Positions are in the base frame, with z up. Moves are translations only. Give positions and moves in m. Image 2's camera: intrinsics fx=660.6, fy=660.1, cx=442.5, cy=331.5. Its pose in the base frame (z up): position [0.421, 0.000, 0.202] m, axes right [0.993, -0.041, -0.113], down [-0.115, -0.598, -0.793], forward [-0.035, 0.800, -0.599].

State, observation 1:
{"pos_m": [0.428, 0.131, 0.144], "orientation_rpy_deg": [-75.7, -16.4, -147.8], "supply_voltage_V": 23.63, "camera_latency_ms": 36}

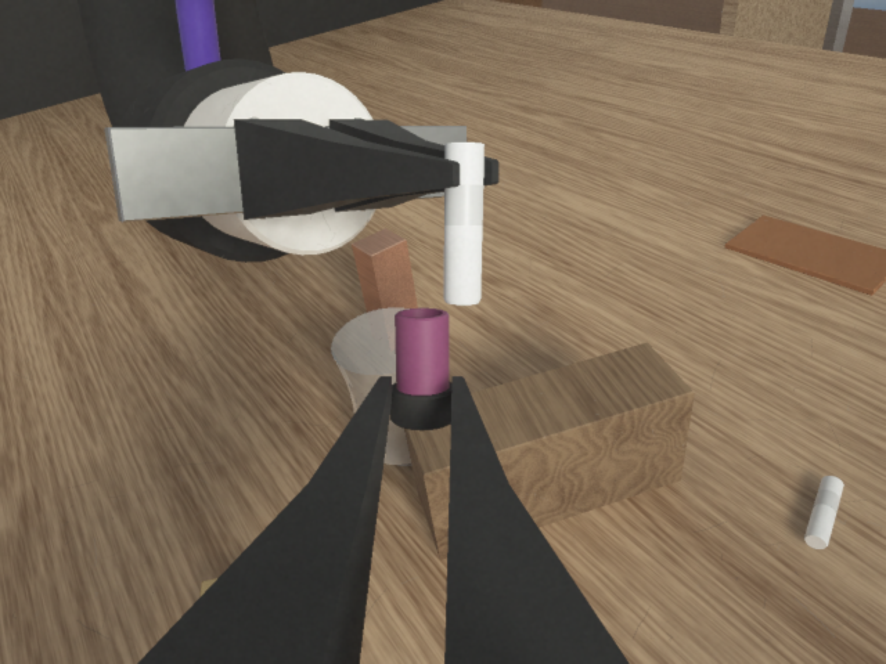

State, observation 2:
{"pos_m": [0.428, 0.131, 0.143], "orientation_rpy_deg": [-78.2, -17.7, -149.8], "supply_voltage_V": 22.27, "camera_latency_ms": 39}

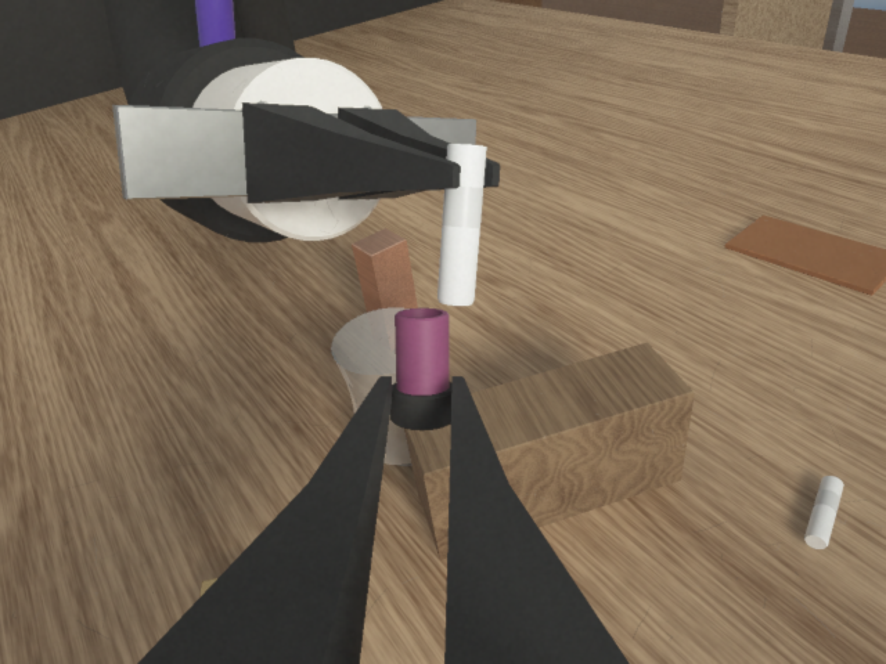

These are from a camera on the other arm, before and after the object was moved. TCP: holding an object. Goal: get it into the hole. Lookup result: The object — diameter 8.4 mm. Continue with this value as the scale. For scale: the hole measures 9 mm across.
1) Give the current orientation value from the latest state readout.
[-78.2, -17.7, -149.8]

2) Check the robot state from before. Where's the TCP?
[0.428, 0.131, 0.143]

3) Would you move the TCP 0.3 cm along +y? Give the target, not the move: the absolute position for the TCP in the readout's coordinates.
[0.428, 0.134, 0.143]
